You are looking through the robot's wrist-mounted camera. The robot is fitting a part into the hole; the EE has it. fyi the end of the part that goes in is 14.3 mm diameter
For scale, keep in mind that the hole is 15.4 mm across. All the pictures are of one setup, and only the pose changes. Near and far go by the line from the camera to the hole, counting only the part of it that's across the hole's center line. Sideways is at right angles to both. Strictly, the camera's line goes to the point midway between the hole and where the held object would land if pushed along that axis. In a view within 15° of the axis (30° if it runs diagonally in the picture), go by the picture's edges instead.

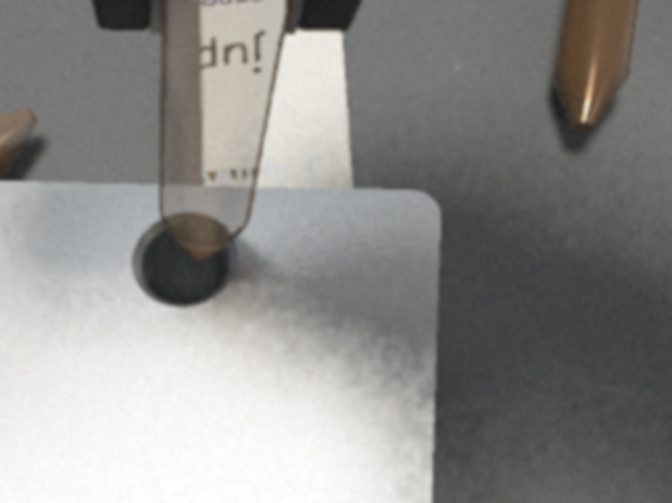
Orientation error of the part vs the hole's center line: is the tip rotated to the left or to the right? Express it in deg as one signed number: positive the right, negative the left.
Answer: -8

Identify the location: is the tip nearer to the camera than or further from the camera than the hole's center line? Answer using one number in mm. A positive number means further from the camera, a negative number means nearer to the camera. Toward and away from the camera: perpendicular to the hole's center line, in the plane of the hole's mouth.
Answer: 0.2

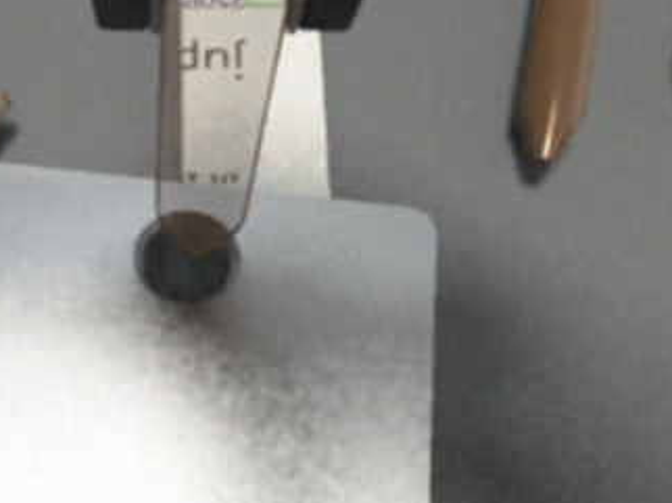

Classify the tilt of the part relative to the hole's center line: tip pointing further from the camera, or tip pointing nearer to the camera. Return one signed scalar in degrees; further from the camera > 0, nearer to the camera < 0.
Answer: 0

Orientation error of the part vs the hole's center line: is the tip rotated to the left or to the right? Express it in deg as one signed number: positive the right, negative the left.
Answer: 0

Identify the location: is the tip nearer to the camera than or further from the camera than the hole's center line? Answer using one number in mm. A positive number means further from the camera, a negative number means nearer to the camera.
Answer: 1.7

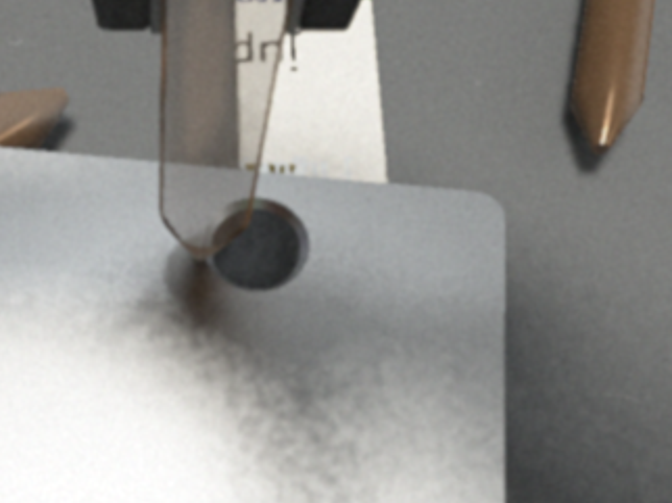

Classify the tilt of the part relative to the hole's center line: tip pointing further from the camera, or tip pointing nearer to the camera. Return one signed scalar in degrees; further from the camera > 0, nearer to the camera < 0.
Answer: 0

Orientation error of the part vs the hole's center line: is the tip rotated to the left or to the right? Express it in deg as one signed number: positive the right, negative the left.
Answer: -1

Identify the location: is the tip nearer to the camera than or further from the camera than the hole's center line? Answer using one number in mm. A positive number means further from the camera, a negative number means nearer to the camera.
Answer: -3.1

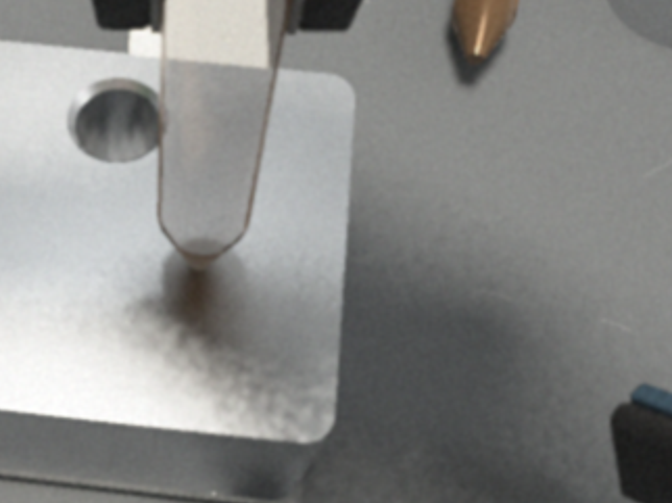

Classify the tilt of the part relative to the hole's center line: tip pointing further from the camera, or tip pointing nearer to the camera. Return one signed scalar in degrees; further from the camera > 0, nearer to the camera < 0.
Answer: -2

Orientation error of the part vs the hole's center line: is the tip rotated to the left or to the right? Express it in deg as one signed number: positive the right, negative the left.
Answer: 0

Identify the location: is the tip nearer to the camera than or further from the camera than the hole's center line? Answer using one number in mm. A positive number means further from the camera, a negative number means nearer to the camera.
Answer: -28.1

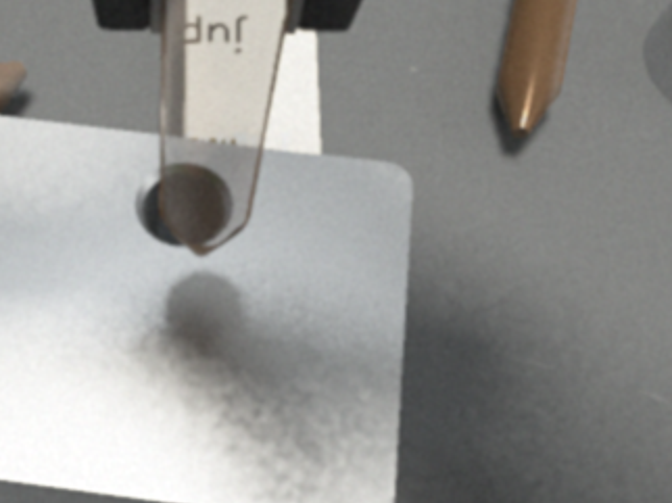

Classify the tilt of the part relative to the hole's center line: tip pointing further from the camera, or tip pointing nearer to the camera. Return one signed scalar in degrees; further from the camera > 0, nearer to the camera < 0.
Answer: 1

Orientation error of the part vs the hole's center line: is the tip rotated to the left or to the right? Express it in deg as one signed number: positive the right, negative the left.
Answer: 0

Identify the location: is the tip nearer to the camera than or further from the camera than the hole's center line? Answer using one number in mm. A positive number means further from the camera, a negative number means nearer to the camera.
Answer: -14.8

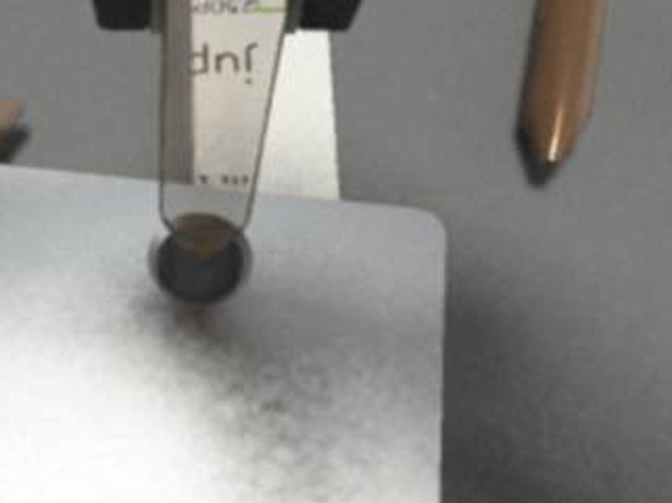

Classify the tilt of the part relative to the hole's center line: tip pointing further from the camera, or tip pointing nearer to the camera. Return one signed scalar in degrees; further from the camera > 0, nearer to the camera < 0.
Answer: 0

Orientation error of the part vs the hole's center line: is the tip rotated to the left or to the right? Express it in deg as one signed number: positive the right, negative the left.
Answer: 0

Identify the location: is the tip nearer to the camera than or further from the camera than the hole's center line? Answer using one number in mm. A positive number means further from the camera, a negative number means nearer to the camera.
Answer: 0.0

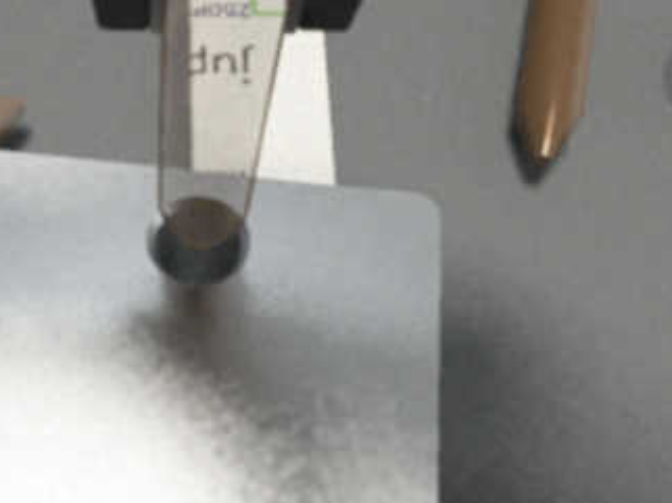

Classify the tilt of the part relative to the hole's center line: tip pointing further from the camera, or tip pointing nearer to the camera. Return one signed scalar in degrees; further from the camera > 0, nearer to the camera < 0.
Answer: 4

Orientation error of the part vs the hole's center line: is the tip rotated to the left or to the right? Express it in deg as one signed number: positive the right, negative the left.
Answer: -1

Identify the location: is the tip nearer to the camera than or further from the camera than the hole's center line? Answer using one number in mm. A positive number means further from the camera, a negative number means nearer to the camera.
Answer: -2.5

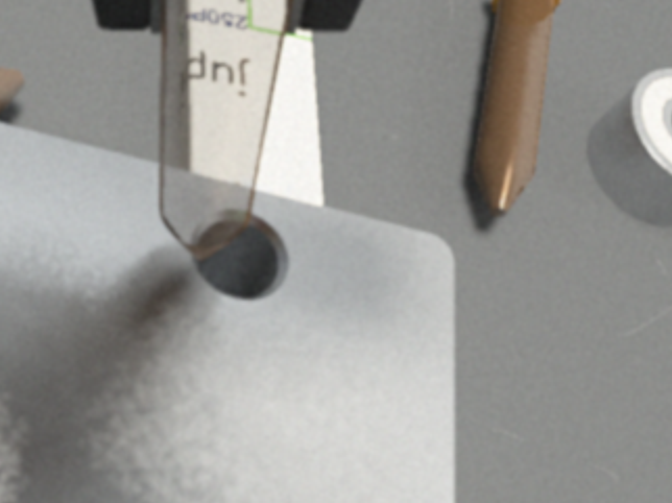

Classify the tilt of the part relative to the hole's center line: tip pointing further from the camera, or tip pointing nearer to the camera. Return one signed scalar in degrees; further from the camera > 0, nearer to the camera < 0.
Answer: 7

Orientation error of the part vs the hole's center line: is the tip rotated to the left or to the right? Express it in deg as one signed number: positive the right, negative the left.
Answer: 12

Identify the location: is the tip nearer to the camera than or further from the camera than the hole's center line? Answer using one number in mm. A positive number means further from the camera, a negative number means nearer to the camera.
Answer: -6.3
